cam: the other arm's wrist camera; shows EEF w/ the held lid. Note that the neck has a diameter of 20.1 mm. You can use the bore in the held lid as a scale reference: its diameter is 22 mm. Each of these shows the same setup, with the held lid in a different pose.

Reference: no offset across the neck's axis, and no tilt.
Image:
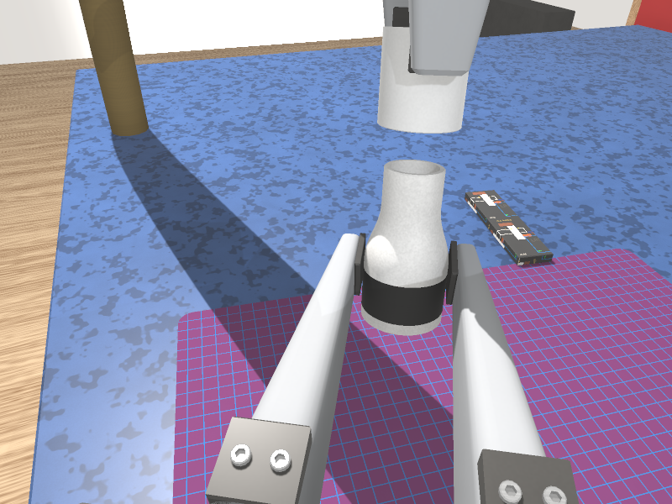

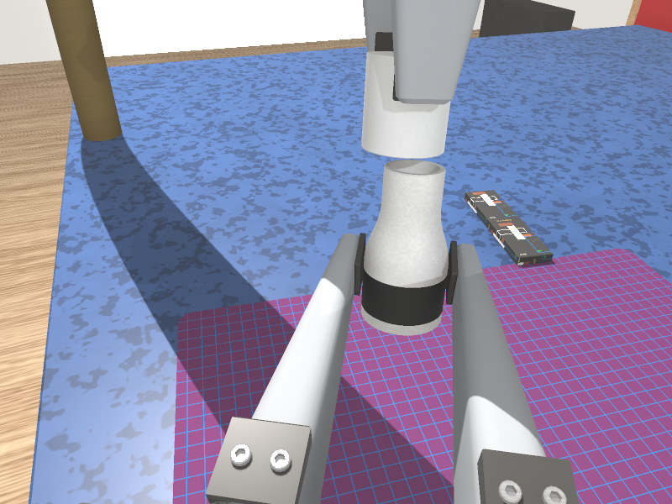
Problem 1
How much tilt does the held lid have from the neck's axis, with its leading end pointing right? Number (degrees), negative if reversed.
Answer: -1
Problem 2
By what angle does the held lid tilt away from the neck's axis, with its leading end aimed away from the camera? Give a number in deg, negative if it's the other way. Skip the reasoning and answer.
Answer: 0
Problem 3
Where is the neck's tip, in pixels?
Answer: (414, 166)
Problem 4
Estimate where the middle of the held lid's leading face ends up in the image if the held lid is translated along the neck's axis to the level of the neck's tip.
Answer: (400, 166)

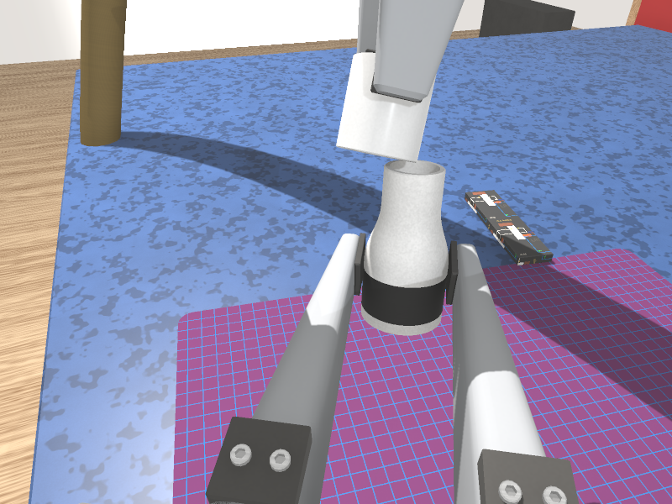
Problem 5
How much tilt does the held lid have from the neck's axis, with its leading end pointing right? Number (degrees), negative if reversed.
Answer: -8
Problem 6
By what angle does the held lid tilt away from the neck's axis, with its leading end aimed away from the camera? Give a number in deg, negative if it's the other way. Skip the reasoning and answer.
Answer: -15
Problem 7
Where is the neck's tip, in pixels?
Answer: (414, 166)
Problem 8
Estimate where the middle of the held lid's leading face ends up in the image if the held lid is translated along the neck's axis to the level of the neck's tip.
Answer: (375, 166)
